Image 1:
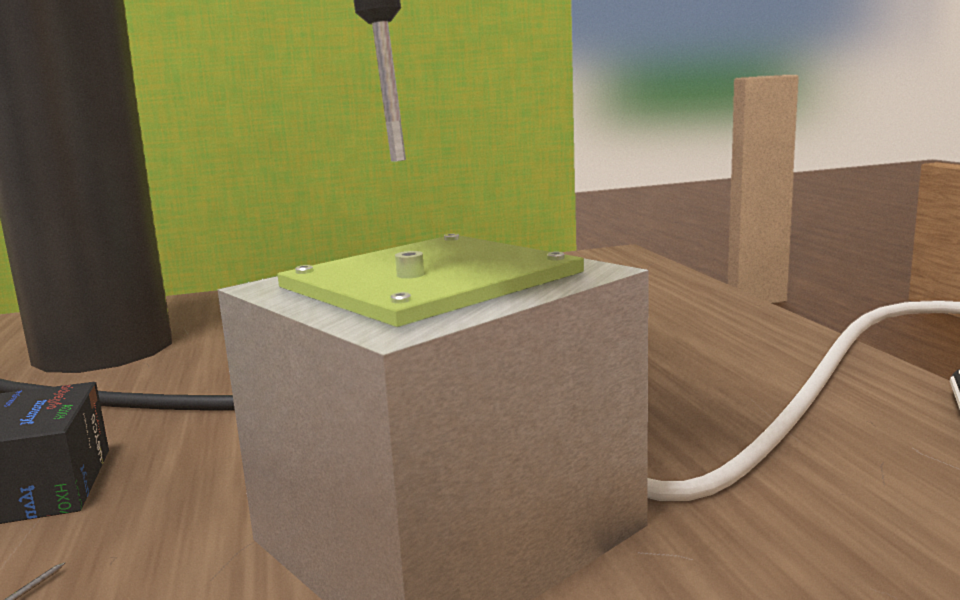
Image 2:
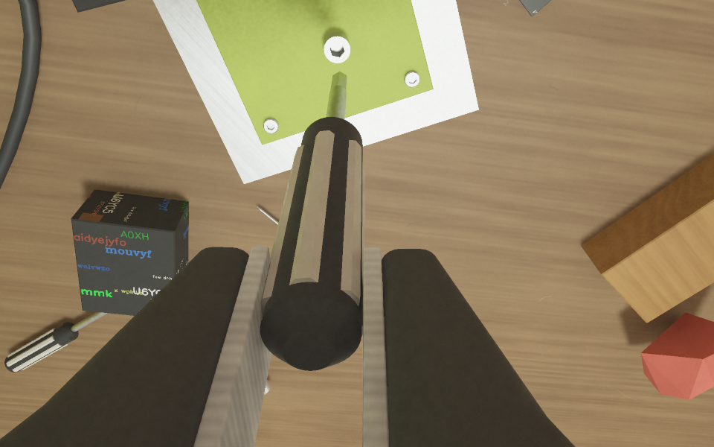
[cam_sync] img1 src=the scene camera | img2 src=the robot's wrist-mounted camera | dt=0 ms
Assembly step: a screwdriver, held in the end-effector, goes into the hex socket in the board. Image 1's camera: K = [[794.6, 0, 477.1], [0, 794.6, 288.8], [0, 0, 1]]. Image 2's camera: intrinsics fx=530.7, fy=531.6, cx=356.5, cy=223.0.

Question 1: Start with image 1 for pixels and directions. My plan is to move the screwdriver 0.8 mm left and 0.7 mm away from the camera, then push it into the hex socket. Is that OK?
Not yet. That move goes the wrong way. Swing the screwdriver's back end 3° right, pivoting on its tip. Roll it 18° counterclockwise, as seen from its back end. Move the screwdriver 0.8 mm right and 0.7 mm away from the camera. Then slide it straight in.
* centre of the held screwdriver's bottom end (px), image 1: (398, 161)
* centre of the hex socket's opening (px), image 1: (408, 254)
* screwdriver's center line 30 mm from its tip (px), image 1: (382, 38)
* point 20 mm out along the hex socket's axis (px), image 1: (403, 178)
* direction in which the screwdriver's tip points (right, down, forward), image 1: [0.11, 0.97, 0.23]
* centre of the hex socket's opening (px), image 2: (337, 49)
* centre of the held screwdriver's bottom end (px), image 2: (339, 78)
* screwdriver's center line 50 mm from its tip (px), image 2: (328, 181)
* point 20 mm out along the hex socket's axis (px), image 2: (337, 69)
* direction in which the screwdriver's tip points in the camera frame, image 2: [0.01, -0.56, 0.83]
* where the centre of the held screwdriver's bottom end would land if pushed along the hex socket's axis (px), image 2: (338, 53)
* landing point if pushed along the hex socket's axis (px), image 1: (406, 254)

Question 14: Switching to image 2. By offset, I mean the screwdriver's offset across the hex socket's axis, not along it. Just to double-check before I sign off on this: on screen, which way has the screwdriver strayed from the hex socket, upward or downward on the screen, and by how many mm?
Downward, 1.0 mm

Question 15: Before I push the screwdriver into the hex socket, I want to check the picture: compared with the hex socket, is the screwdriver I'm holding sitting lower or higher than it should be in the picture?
lower

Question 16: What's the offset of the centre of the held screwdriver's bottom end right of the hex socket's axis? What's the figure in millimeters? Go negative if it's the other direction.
0.5

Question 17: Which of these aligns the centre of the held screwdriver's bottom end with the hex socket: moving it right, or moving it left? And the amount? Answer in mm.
left, 0.5 mm
